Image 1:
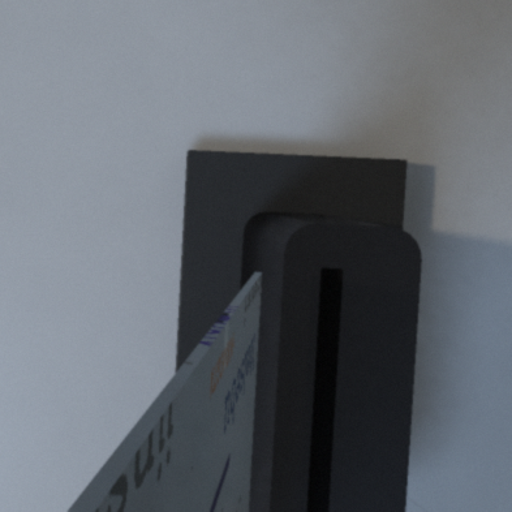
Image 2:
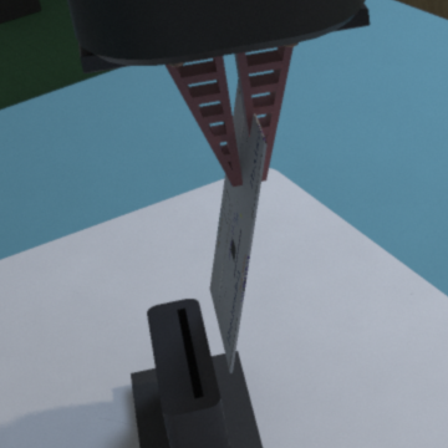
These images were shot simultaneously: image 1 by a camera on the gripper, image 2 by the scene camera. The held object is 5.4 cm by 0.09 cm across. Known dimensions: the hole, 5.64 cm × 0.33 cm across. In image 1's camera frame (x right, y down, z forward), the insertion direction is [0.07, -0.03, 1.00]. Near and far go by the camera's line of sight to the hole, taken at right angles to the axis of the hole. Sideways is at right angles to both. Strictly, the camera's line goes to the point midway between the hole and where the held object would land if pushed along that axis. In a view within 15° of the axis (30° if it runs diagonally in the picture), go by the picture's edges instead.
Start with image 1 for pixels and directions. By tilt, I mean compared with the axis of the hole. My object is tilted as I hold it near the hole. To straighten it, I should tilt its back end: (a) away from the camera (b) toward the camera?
a
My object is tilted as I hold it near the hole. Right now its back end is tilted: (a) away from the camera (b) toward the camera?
b
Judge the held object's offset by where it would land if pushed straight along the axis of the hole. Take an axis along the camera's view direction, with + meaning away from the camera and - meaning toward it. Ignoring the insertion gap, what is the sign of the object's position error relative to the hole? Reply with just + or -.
-
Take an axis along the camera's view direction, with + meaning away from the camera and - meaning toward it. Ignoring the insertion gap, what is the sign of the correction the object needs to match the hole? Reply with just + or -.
+
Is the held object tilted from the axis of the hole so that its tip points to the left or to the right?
Right
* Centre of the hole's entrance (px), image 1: (321, 455)
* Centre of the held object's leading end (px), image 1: (248, 463)
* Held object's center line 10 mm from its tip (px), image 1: (239, 494)
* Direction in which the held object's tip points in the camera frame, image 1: [0.33, -0.01, 0.94]
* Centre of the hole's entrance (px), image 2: (189, 351)
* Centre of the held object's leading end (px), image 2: (220, 329)
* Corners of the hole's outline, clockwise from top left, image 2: (176, 309), (185, 307), (203, 396), (194, 399)
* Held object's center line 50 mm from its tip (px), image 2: (238, 205)
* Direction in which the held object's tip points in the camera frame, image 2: [-0.18, 0.87, 0.46]
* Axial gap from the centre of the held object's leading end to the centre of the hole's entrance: 7.2 mm
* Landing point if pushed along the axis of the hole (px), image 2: (223, 345)
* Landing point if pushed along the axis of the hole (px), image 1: (239, 443)
